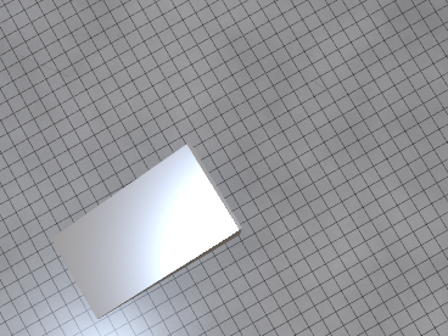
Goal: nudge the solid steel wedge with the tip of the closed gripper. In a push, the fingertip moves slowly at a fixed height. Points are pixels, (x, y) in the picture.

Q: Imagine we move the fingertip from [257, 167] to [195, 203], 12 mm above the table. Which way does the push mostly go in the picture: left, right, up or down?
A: left

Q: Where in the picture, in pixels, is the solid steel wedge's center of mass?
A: [162, 223]

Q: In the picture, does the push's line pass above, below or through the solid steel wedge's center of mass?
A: Through it

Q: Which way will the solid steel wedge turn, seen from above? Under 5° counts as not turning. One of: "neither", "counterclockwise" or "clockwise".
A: neither
